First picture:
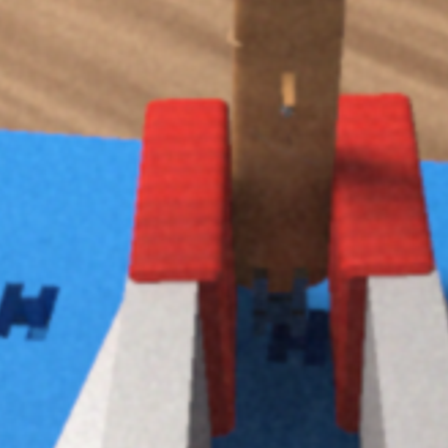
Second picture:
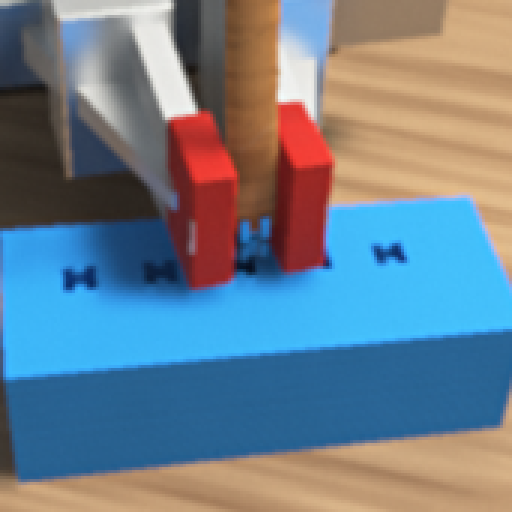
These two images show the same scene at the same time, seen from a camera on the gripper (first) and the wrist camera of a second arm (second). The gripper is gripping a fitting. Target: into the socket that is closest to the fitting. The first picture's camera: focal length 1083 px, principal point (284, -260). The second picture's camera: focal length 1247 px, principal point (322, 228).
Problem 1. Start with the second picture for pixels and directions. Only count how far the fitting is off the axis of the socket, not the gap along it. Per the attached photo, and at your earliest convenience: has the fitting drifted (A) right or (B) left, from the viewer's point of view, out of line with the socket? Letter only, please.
A
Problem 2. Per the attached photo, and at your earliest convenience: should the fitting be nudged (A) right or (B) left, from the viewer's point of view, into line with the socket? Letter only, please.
B
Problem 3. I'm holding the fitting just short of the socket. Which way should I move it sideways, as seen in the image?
Left.
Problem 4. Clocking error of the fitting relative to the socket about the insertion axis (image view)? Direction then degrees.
CCW 6.7 deg
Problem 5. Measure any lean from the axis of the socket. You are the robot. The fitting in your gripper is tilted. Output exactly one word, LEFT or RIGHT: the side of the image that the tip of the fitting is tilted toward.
RIGHT
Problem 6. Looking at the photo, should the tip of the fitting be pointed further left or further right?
It should be pointed further left.
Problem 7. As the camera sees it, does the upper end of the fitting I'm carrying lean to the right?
No
